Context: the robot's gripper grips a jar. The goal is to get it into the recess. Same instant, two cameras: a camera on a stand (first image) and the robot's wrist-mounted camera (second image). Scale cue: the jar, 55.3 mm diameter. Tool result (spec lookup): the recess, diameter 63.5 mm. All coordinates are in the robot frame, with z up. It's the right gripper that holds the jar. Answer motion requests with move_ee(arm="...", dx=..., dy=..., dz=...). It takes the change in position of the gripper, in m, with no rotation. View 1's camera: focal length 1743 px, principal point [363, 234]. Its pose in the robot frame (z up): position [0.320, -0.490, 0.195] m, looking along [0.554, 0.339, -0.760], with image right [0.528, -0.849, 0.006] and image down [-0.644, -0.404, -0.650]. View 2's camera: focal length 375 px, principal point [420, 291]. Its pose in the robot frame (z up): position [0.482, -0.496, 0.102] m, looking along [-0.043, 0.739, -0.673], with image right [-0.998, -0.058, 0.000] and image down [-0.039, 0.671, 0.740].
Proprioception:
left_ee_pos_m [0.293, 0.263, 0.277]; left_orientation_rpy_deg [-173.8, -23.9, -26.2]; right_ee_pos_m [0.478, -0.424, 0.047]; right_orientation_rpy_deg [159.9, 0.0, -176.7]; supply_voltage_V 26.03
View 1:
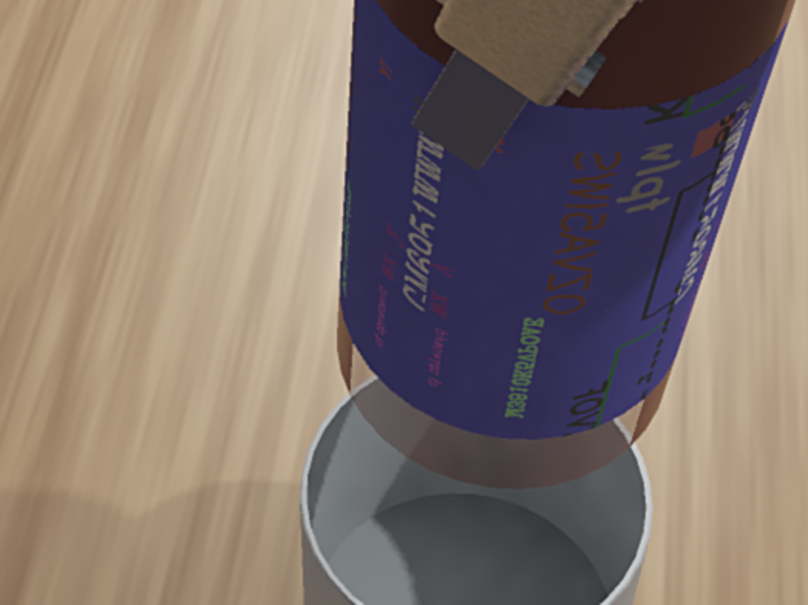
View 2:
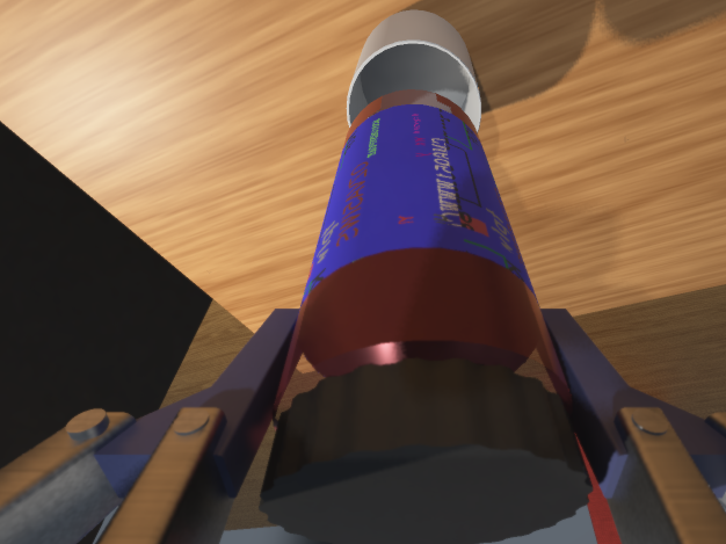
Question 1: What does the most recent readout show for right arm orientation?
[159.9, 0.0, -176.7]
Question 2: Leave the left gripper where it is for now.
move_ee(arm="left", dx=0.000, dy=0.000, dz=0.000)
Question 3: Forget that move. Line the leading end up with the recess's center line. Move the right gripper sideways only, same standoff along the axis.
move_ee(arm="right", dx=0.000, dy=0.002, dz=0.000)
